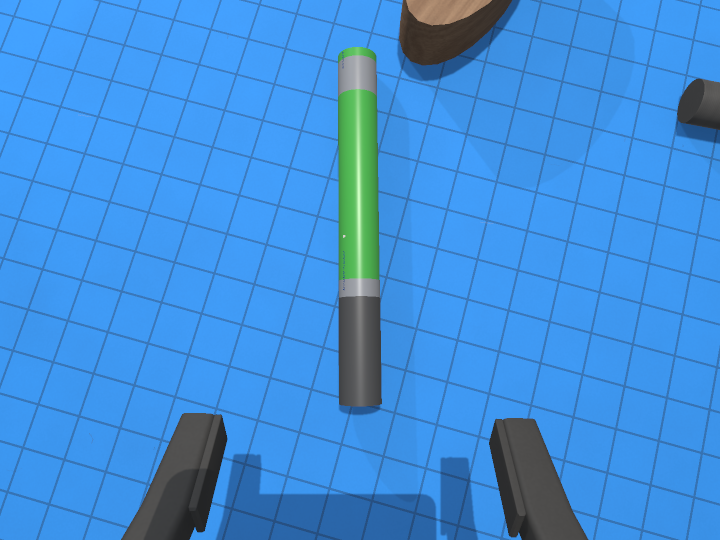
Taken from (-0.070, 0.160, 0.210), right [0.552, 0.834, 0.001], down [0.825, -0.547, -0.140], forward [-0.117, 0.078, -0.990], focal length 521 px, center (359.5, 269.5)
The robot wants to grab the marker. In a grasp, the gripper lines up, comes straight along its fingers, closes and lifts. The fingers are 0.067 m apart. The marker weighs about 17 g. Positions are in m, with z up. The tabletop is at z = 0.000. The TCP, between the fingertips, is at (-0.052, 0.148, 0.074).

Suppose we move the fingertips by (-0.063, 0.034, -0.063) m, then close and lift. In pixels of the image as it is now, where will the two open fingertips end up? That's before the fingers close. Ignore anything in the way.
(255, 212) and (427, 215)

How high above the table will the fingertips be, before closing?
0.011 m

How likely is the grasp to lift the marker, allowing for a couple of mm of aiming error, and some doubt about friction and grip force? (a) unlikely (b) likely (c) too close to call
b

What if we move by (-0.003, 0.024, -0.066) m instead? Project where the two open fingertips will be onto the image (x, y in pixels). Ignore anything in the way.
(318, 355) and (494, 358)

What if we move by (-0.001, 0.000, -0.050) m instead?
(259, 400) and (452, 403)
